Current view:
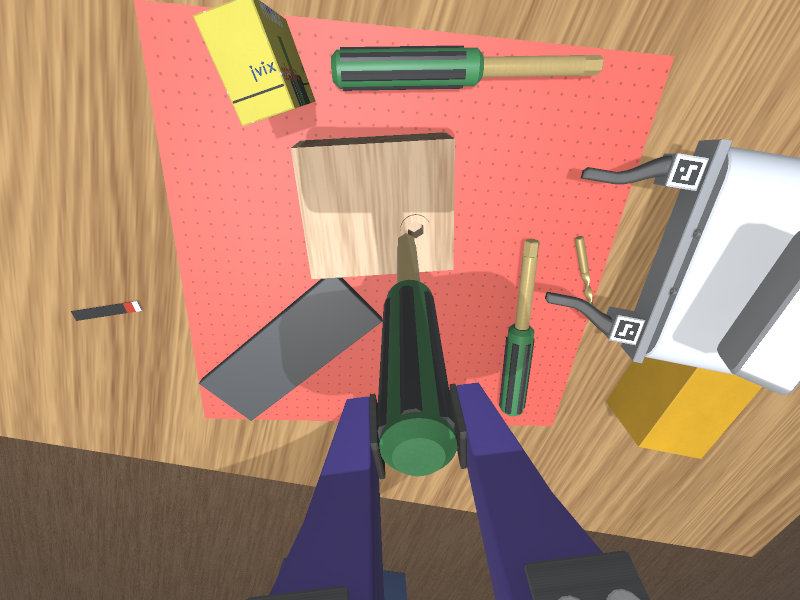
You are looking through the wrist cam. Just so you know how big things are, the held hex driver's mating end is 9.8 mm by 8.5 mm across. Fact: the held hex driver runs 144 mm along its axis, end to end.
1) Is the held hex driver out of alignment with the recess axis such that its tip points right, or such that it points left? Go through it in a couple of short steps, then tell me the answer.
Tip at (406,241)
50 mm back along its center line: (408,281)
If it were straight, that would be at (414,280)
The difference has a component of 5.9 px left
At about 2.35 px/mm, that's 5.9 / 2.35 = 2.5 mm
Its rear end leans asin(2.5 / 50) = 3° that way, so its tip points right
So: right
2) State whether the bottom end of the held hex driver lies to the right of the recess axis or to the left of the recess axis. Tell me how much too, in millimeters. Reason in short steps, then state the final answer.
Tip at (406,241), recess at (415,229)
Gap along the axis ≈ 18.3 mm
Pushed straight in, it lands at (404,230)
Its miss has a component of 11.3 px left
Scale that way ≈ 1.76 px/mm
Offset = 11.3 / 1.76 = 6.4 mm
So: 6.4 mm left
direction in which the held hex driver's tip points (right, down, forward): [-0.01, -0.46, 0.89]
